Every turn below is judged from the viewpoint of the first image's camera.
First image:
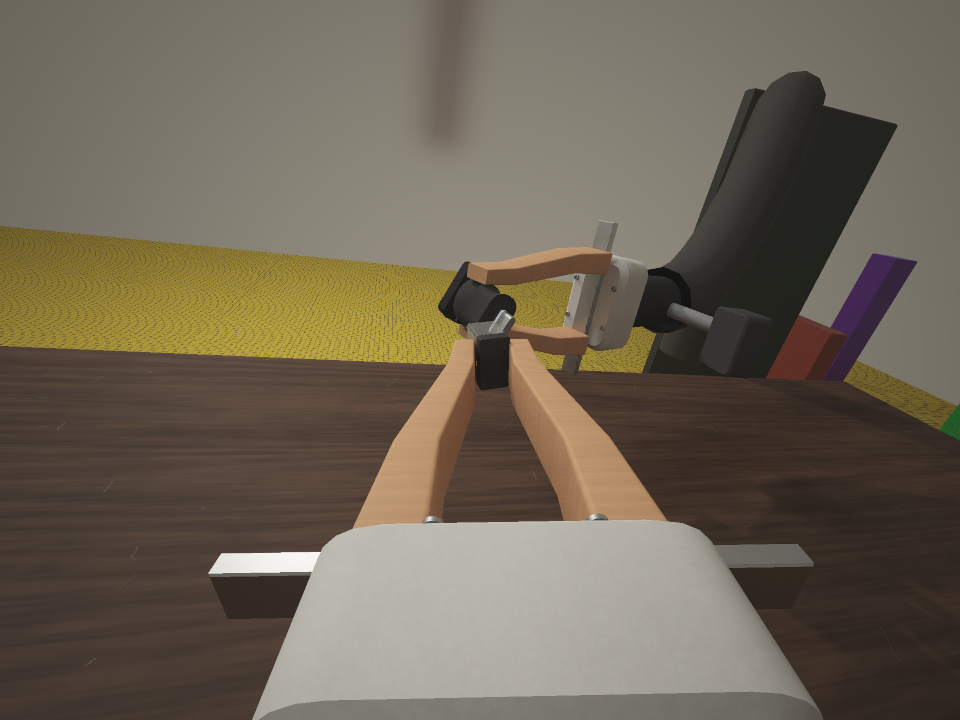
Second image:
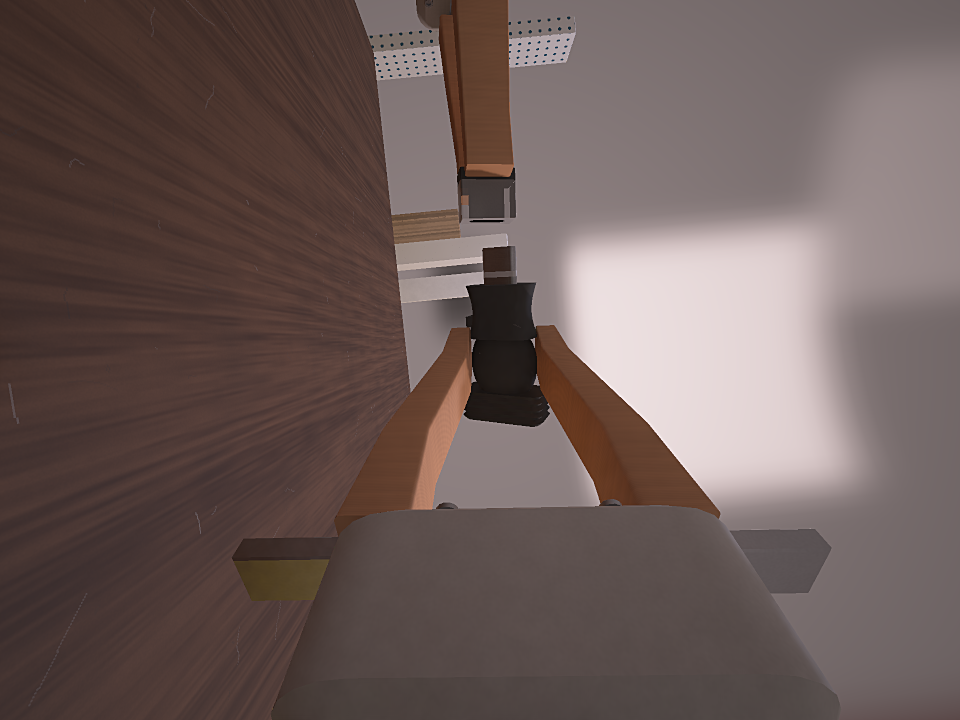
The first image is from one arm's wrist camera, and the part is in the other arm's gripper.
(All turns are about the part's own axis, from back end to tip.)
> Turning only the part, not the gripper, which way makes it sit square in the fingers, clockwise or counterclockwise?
counterclockwise

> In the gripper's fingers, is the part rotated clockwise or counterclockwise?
clockwise
